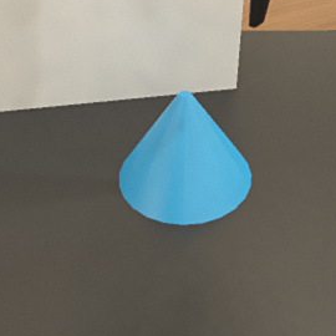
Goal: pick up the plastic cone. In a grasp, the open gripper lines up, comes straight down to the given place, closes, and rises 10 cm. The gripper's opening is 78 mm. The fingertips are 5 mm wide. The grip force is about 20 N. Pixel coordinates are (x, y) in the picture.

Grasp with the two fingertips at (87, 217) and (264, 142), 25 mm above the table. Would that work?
No
